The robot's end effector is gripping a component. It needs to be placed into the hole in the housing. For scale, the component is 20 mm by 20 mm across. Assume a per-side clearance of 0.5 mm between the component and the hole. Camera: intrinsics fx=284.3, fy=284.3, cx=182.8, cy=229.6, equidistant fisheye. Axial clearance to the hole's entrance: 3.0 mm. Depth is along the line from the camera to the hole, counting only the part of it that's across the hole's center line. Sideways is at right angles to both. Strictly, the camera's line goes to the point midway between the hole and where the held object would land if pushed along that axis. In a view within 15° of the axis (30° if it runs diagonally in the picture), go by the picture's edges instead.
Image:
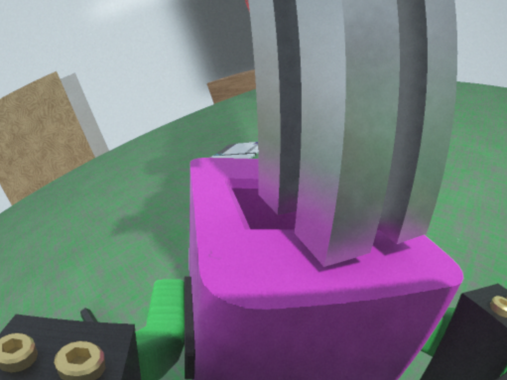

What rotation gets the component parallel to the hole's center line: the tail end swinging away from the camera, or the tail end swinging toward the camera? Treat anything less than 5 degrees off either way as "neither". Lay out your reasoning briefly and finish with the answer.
If it were straight, the component would be seen about 70° from end-on
It's seen about 63° from end-on
Its tail end leans 70 - 63 = 7° toward the camera, so its leading end points away from the camera
So: Away
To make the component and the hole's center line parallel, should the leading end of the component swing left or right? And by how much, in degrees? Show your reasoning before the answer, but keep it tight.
Leading end at (341, 212)
20 mm back along its center line: (353, 76)
If it were straight, that would be at (361, 78)
The difference has a component of 9.4 px left
At about 7.27 px/mm, that's 9.4 / 7.27 = 1.3 mm
Its tail end leans asin(1.3 / 20) = 4° that way, so its leading end points right
So: Left, 4 degrees
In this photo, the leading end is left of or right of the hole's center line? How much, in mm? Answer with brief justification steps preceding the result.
Leading end at (341, 212), hole at (294, 199)
Gap along the axis ≈ 3.0 mm
Pushed straight in, it lands at (337, 229)
Its miss has a component of 47.7 px right
Scale that way ≈ 5.65 px/mm
Offset = 47.7 / 5.65 = 8.4 mm
So: Right, 8.4 mm
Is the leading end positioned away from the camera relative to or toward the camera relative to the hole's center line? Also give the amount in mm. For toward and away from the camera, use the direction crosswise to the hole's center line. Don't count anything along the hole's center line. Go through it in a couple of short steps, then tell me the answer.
Leading end at (341, 212), hole at (294, 199)
Gap along the axis ≈ 3.0 mm
Pushed straight in, it lands at (337, 229)
Its miss has a component of 19.8 px toward the camera
Scale that way ≈ 2.13 px/mm
Offset = 19.8 / 2.13 = 9.3 mm
So: Toward, 9.3 mm
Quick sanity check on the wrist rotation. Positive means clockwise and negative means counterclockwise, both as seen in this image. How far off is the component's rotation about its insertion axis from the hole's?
-9°
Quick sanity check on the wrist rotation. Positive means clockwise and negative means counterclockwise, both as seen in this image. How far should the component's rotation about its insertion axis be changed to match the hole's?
9°
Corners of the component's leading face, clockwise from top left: (258, 194), (350, 180), (426, 233), (323, 266)
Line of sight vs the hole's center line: 70 degrees
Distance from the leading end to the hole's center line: 12.6 mm
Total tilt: 7 degrees
